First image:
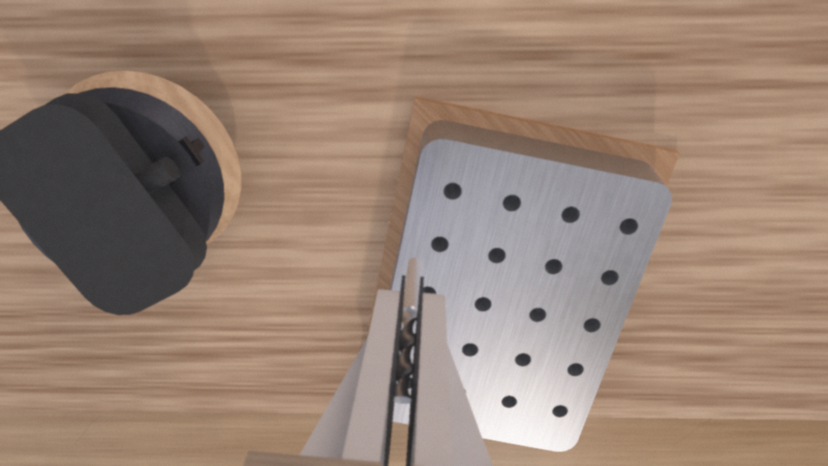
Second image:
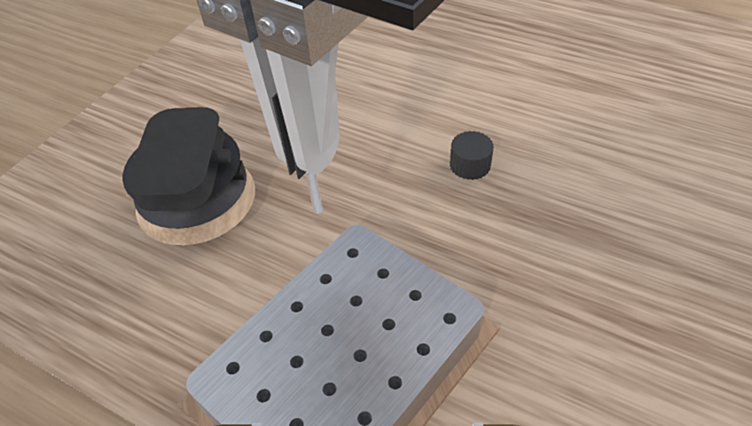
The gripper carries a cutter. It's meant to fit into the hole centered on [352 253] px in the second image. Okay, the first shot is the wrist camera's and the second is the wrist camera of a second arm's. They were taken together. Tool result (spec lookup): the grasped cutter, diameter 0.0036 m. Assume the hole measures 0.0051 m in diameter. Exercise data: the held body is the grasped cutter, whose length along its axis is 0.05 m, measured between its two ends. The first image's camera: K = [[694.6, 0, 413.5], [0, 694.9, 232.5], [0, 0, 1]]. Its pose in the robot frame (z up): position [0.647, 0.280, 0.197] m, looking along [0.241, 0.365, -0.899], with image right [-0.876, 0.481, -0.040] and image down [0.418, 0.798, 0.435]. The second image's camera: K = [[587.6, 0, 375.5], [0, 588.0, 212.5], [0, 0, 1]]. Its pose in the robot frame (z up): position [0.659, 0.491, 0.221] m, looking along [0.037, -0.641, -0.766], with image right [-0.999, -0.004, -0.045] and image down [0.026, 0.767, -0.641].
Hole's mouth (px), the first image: (452, 191)
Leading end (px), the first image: (415, 263)
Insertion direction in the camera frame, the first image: [0.04, -0.44, 0.90]
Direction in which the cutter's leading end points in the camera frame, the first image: [0.05, -0.44, 0.90]
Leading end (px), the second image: (318, 210)
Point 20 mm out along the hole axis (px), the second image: (349, 223)
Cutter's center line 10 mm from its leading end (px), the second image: (314, 192)
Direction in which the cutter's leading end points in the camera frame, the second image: [0.05, 0.64, 0.76]
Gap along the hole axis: 30 mm
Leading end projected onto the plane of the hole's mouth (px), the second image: (326, 256)
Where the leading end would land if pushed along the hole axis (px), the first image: (419, 212)
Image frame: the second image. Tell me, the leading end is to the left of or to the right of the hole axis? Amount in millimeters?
11 mm left
